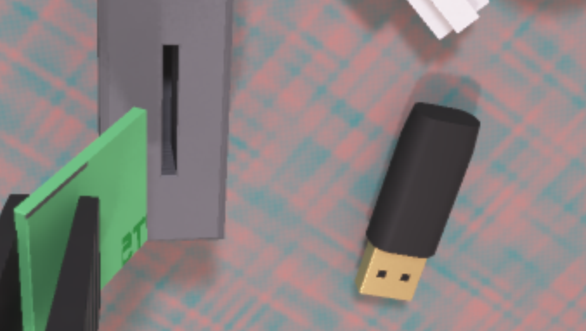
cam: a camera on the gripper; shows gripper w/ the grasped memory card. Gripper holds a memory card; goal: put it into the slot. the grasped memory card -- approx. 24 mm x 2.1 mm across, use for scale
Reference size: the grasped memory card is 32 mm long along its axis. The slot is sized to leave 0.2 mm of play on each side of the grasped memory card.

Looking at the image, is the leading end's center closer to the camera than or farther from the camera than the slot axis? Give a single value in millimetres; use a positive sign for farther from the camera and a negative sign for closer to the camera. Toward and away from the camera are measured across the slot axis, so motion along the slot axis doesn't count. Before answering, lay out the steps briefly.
Leading end at (141, 174), slot at (170, 112)
Gap along the axis ≈ 13.0 mm
Pushed straight in, it lands at (137, 136)
Its miss has a component of 18.5 px farther from the camera
Scale that way ≈ 5.25 px/mm
Offset = 18.5 / 5.25 = 3.5 mm
So: 3.5
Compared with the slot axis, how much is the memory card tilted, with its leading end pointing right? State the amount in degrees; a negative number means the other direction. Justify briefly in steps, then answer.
Leading end at (141, 174)
30 mm back along its center line: (33, 279)
If it were straight, that would be at (154, 288)
The difference has a component of 120.6 px left
At about 7.51 px/mm, that's 120.6 / 7.51 = 16.1 mm
Its rear end leans asin(16.1 / 30) = 32° that way, so its leading end points right
So: 32
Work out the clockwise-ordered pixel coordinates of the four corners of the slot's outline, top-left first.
(163, 46), (178, 45), (176, 175), (161, 176)
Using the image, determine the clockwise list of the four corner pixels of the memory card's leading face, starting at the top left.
(134, 106), (146, 109), (147, 239), (136, 235)
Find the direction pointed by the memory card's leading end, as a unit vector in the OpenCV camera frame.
[0.46, -0.35, 0.82]
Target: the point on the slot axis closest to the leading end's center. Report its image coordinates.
(176, 149)
